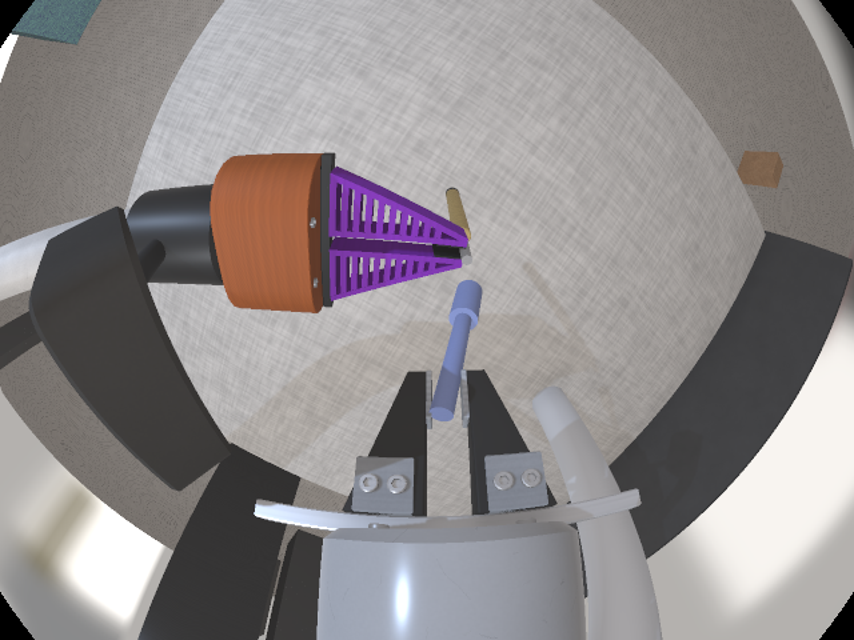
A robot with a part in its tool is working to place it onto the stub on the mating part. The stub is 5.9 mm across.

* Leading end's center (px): [469, 290]
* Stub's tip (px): [467, 260]
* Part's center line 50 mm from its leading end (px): [453, 363]
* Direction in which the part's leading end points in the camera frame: [0.22, -0.61, 0.76]
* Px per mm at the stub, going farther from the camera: 1.6
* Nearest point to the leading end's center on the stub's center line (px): [470, 278]
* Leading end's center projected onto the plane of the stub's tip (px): [466, 271]
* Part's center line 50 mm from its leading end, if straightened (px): [482, 365]

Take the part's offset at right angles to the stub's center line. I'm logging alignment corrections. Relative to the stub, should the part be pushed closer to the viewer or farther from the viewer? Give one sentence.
It should be pushed closer to the viewer.

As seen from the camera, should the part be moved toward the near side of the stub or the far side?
near

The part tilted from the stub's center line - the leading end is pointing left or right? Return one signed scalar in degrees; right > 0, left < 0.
12

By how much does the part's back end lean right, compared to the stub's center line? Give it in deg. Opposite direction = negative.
-12
